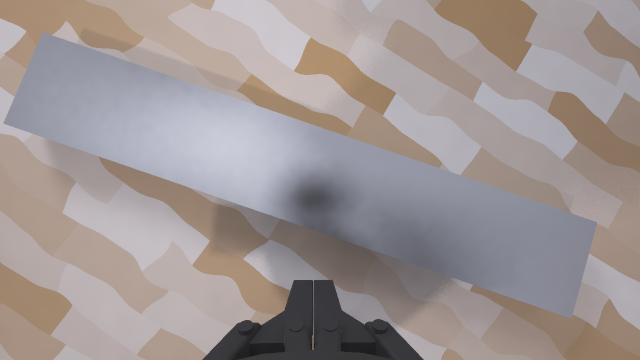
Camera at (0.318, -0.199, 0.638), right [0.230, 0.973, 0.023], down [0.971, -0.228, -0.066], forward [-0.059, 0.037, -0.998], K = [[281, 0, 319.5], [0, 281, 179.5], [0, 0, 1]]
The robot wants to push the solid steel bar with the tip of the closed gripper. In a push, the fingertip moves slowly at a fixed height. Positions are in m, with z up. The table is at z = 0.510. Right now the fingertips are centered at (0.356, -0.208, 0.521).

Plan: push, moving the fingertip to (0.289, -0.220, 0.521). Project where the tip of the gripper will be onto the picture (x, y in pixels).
(247, 142)

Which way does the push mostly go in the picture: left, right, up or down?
up

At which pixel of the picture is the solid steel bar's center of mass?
(304, 175)

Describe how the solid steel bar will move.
It slides, and turns clockwise by about 10° (seen from above).
